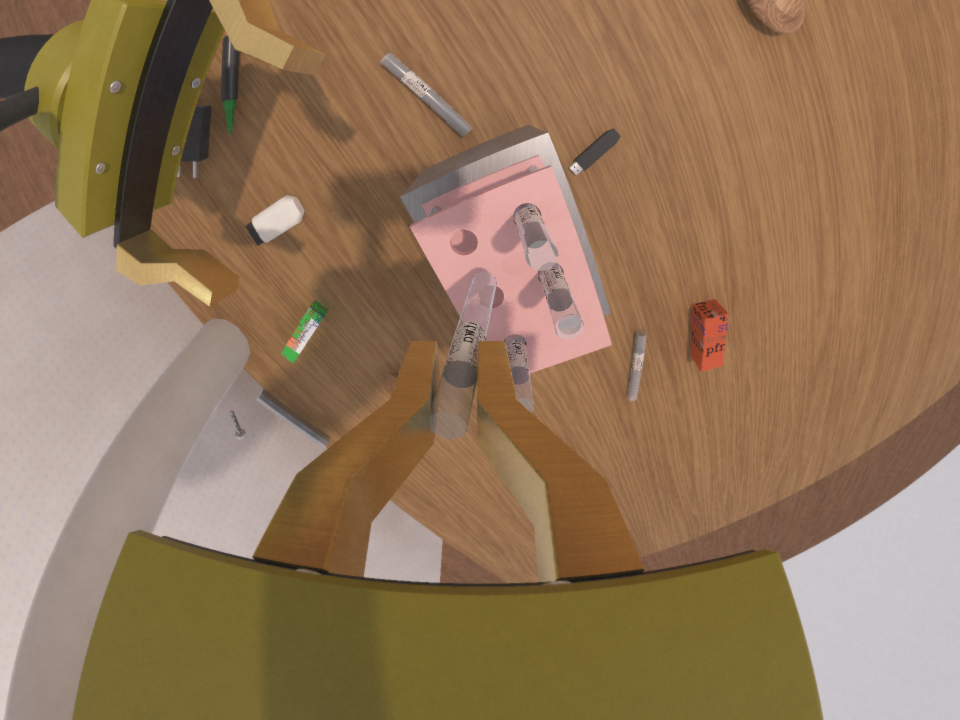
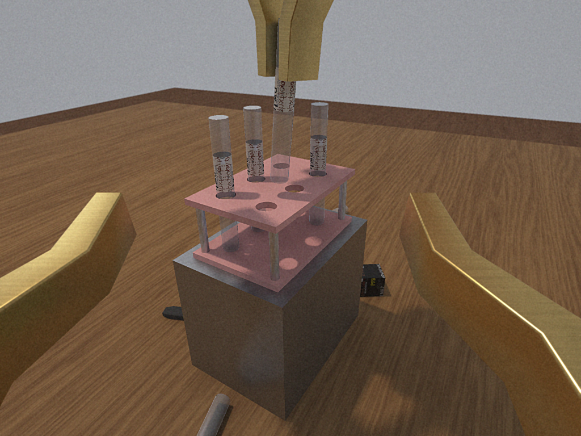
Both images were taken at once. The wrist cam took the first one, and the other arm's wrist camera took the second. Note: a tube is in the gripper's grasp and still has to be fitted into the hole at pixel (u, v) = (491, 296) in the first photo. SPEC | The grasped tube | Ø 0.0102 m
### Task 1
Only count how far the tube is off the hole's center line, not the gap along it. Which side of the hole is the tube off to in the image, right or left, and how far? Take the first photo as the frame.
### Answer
Left, 2.6 mm

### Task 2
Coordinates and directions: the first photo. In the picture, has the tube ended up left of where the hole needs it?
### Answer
Yes

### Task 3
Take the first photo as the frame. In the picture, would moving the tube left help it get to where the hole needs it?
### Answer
No

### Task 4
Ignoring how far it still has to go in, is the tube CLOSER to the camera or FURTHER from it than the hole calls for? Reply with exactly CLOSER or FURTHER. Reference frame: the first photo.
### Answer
CLOSER

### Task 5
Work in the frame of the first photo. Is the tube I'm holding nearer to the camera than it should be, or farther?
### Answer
It's nearer than it should be.

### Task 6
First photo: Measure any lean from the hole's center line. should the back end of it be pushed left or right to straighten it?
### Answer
right

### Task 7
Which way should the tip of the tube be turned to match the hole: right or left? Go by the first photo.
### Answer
Left
